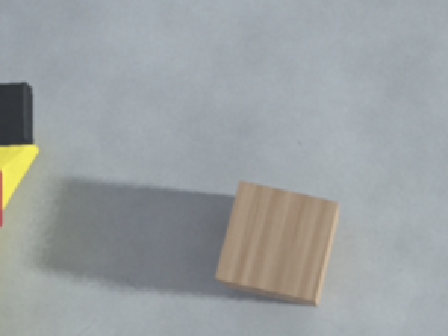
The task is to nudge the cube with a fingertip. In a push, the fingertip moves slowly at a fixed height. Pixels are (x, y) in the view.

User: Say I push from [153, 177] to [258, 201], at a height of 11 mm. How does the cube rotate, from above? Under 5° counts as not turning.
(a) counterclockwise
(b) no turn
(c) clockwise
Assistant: c
